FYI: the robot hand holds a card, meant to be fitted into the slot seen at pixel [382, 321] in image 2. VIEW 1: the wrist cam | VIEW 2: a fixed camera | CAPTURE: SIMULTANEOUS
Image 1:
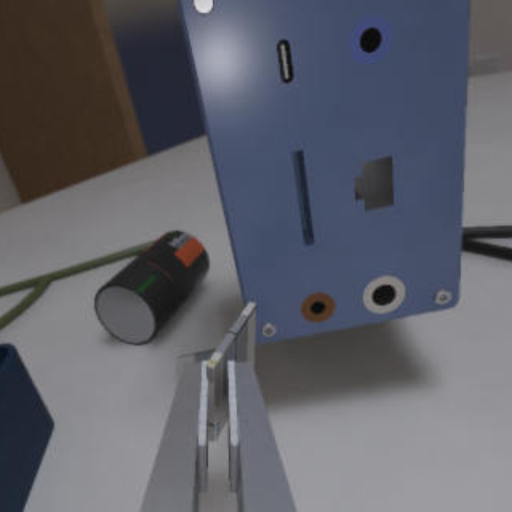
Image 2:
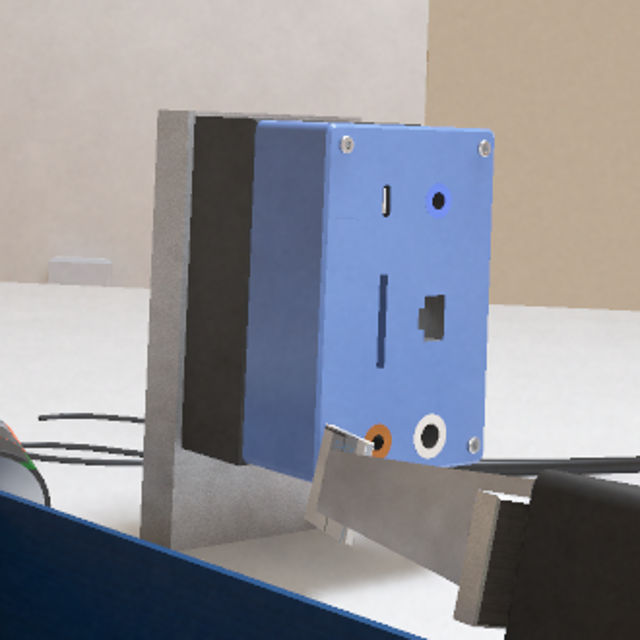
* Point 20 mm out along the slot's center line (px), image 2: (433, 330)
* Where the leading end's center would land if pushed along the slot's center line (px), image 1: (251, 336)
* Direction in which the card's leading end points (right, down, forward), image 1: [0.37, -0.49, 0.79]
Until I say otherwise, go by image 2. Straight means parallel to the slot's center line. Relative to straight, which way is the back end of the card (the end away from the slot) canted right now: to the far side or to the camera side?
Camera side
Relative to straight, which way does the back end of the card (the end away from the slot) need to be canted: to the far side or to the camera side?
Far side
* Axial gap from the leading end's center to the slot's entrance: 0.9 mm
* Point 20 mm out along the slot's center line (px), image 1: (318, 225)
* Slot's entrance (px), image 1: (303, 200)
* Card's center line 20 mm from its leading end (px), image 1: (228, 377)
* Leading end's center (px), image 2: (318, 471)
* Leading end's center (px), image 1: (251, 337)
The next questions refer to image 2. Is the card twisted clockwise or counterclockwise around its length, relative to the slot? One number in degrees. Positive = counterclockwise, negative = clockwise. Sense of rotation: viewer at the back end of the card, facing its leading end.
-13
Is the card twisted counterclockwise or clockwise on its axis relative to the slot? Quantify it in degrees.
13 degrees clockwise
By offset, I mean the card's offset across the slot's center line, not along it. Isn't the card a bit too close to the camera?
Yes
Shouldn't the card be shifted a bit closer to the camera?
No
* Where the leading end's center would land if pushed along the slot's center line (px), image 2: (316, 470)
